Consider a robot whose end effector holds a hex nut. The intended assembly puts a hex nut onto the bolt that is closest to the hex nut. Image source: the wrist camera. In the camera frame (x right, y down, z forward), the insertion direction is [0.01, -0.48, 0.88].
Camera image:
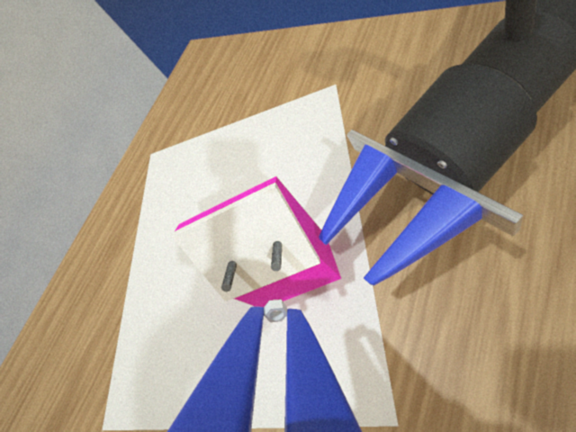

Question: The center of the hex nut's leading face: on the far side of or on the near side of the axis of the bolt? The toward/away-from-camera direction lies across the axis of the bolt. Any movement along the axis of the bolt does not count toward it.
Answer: far side

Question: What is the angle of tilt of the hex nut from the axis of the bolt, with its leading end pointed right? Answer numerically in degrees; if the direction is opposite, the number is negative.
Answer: -9

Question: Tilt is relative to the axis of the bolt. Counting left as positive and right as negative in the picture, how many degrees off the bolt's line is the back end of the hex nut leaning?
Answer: -9°

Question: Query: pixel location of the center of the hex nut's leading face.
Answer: [275, 306]

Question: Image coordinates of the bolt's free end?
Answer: [276, 267]

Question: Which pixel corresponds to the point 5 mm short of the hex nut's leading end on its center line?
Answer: [276, 315]

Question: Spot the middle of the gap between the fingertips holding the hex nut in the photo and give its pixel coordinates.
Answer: [275, 311]

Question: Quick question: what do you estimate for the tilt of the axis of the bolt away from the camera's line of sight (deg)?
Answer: 38

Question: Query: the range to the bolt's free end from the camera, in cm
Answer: 17.9 cm

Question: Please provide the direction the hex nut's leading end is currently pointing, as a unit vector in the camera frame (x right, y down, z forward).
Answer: [-0.14, -0.54, 0.83]

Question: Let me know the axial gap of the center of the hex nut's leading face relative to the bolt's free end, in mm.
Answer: 27.9

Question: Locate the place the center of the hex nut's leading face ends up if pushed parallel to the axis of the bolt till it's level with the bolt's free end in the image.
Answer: [277, 270]

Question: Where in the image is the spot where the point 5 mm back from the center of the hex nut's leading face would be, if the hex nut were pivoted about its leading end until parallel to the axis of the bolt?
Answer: [274, 314]

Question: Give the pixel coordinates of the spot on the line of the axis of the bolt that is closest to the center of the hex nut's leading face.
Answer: [273, 303]

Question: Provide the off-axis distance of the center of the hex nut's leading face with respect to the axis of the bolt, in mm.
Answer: 2.0
